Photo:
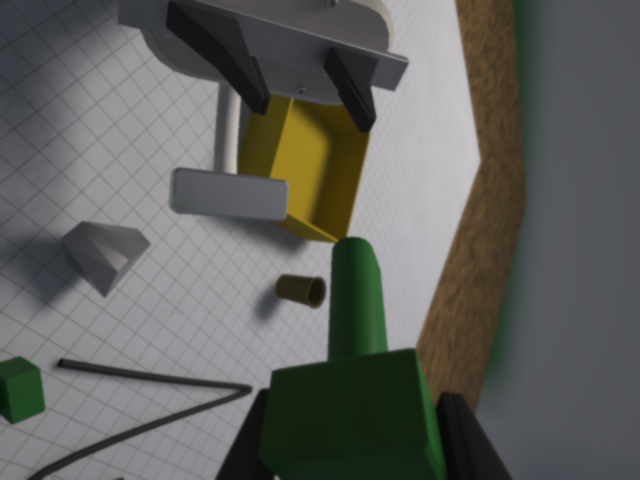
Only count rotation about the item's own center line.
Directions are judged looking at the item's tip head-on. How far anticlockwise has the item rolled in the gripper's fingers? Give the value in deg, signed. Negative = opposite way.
-19
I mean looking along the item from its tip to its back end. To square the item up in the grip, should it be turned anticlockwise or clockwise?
anticlockwise
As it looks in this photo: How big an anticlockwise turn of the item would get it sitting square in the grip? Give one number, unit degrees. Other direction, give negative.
-19
